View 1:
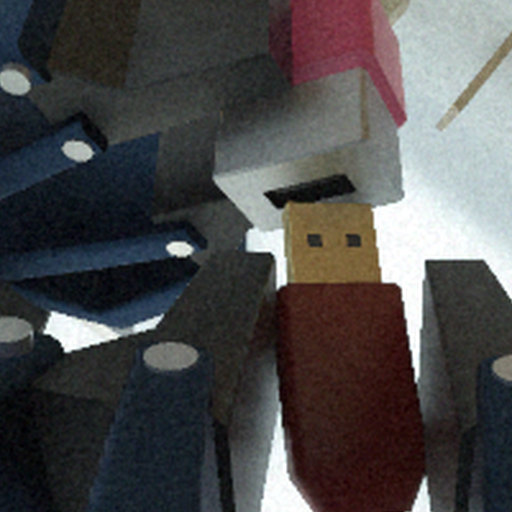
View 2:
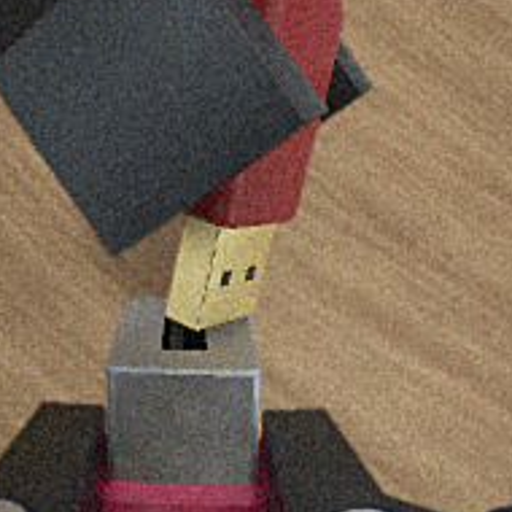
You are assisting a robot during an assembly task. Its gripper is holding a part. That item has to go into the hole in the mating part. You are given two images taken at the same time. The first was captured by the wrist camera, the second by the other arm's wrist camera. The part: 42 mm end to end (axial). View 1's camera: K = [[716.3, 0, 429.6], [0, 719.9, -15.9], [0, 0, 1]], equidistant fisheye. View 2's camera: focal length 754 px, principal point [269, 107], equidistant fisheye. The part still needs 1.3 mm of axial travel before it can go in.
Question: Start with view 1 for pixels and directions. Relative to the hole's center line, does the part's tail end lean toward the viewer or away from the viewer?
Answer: away
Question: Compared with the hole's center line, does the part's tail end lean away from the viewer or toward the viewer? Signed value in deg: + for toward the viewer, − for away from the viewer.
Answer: -10.3
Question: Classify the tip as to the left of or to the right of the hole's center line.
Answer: right
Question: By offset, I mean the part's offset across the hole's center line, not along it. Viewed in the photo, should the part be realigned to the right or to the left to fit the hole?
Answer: Left
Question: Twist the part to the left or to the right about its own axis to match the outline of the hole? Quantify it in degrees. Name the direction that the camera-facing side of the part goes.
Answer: left, 35.1°
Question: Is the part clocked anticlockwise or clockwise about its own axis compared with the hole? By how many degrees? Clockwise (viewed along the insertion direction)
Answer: clockwise, 35.1°
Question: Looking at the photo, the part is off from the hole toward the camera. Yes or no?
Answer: No
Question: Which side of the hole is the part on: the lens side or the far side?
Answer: the far side
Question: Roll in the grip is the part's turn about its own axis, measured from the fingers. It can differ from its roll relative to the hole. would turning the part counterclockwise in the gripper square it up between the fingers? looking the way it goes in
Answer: yes
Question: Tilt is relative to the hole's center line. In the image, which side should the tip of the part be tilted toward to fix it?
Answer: Right
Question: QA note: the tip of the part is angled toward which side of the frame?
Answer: Left
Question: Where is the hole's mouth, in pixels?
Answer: [309, 192]
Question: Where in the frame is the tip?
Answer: [326, 208]
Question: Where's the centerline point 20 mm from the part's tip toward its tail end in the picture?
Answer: [342, 349]
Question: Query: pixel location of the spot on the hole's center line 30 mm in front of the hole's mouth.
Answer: [311, 402]
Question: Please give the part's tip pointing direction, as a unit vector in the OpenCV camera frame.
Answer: [-0.16, -0.76, 0.64]
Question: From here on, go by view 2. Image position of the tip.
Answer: [210, 316]
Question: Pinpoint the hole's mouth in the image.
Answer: [184, 329]
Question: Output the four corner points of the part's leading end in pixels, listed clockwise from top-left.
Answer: [162, 316], [222, 301], [253, 314], [196, 332]
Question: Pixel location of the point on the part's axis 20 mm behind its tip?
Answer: [251, 144]
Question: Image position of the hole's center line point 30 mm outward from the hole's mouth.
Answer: [192, 57]
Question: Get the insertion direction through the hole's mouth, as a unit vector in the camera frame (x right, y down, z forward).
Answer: [-0.04, 1.00, 0.06]
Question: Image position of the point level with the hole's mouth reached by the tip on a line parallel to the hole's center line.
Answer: [209, 326]
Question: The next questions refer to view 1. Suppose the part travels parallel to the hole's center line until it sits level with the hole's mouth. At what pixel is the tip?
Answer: [326, 200]
